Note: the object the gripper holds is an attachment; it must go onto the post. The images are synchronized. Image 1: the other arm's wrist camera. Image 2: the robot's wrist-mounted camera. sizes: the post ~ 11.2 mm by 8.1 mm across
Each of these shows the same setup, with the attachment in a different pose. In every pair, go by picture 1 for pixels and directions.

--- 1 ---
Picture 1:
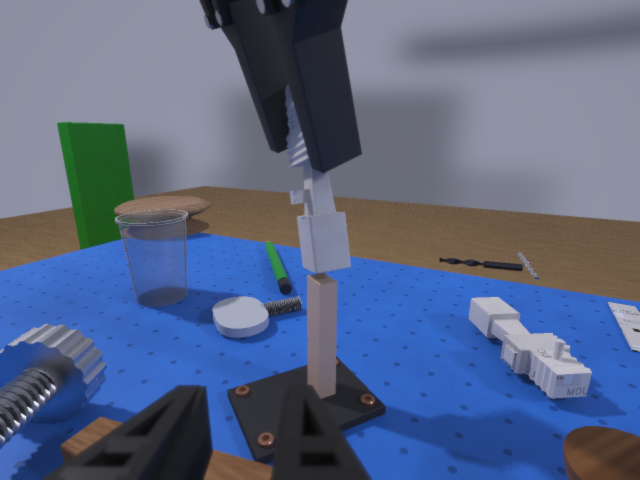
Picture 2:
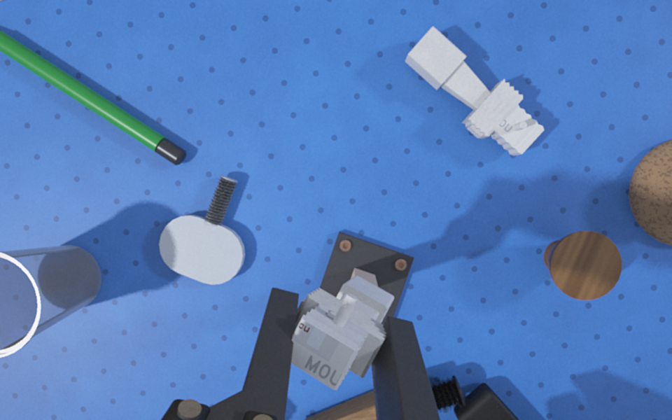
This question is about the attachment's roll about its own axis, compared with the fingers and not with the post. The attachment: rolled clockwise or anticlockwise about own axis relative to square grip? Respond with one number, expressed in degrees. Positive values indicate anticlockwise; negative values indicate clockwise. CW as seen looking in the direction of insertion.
-11
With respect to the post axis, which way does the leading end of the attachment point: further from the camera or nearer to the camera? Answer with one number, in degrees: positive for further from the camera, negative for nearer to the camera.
-10
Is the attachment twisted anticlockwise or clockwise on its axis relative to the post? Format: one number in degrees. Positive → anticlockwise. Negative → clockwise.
-8
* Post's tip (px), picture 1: (321, 278)
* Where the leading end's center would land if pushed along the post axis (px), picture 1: (326, 277)
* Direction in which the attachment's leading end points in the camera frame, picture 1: [0.12, 0.99, 0.11]

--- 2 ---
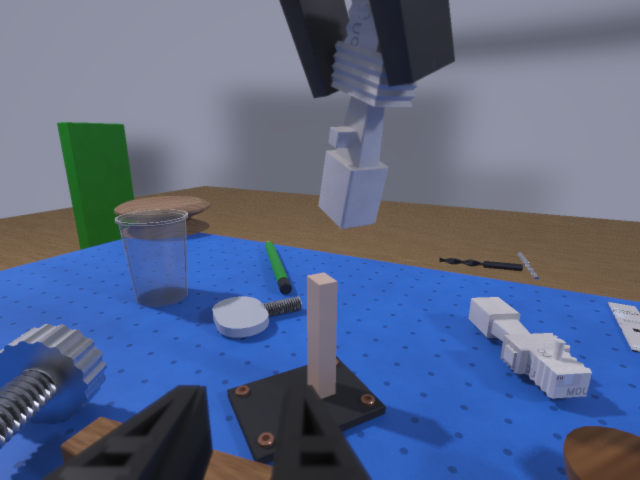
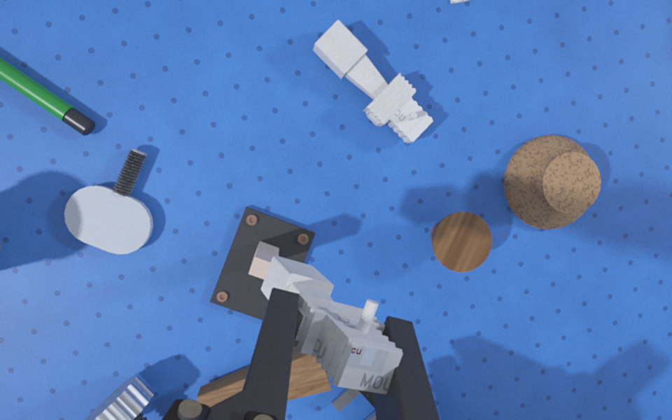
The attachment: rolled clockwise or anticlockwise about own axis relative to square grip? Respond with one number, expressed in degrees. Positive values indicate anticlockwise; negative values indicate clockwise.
-5
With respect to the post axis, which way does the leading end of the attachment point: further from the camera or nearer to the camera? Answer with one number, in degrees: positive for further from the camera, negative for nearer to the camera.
17
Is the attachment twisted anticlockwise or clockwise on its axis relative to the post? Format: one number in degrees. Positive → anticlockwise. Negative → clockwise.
1
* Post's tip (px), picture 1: (321, 278)
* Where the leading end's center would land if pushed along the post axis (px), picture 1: (344, 283)
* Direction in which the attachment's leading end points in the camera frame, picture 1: [-0.13, 0.83, 0.54]

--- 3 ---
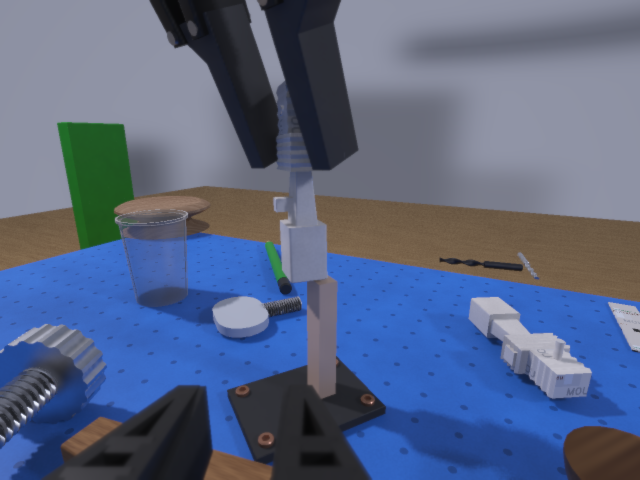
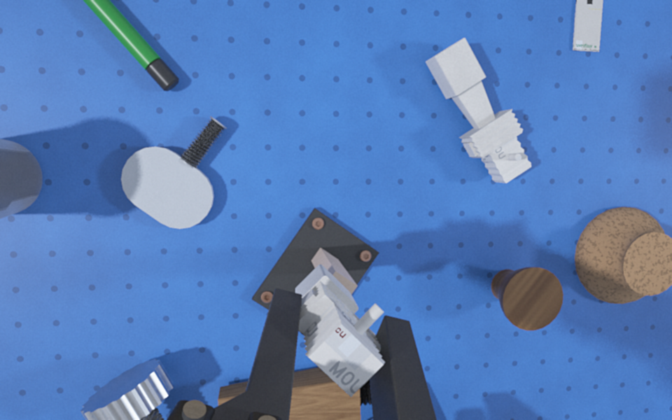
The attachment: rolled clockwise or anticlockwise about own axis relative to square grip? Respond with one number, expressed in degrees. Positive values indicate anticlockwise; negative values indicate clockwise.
-30
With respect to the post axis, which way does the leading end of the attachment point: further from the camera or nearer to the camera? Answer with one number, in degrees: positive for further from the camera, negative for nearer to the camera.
-2
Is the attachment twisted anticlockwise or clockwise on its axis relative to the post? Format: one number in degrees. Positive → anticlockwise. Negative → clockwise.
-10
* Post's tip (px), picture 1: (321, 278)
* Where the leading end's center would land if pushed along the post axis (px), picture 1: (303, 276)
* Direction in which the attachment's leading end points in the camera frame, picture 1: [0.02, 0.97, 0.24]

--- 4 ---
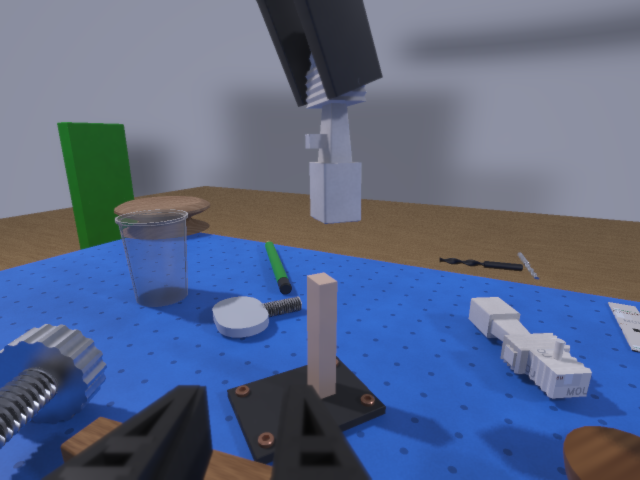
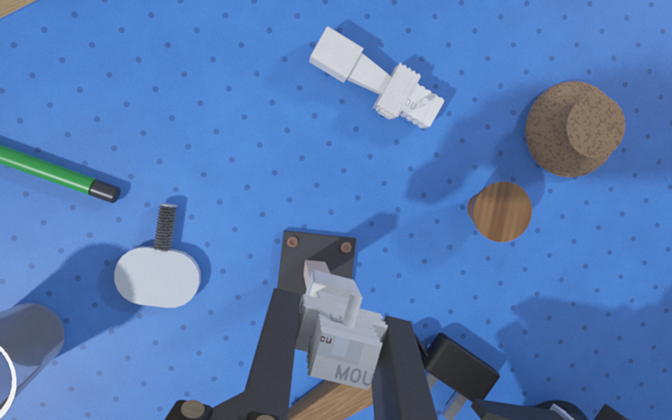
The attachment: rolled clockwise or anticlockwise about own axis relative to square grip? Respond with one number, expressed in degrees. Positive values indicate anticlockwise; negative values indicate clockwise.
0
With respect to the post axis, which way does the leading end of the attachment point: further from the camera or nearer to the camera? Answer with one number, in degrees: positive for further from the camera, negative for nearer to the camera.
-2
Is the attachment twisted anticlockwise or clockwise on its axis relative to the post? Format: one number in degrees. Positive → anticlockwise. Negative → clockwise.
-9
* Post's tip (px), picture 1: (321, 278)
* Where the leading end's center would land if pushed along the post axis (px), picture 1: (334, 276)
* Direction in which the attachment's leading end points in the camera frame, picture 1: [0.01, 0.97, 0.24]
